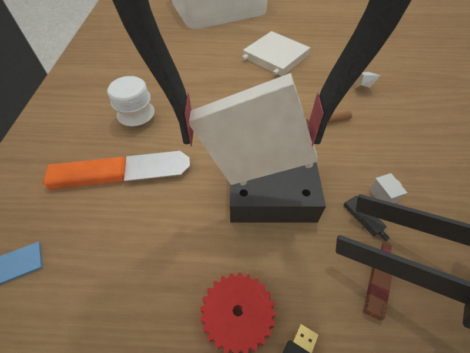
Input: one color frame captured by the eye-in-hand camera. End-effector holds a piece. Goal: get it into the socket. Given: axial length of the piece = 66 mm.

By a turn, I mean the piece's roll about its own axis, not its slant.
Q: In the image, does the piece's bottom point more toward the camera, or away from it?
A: away
